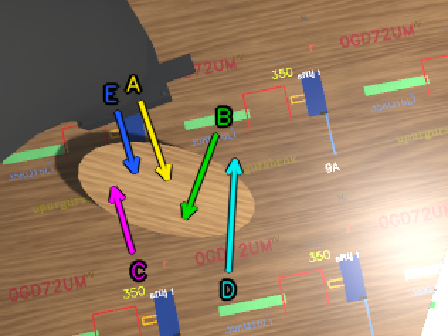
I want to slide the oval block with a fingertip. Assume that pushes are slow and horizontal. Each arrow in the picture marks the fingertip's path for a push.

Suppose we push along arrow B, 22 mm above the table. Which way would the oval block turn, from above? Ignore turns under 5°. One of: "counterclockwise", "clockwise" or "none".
clockwise
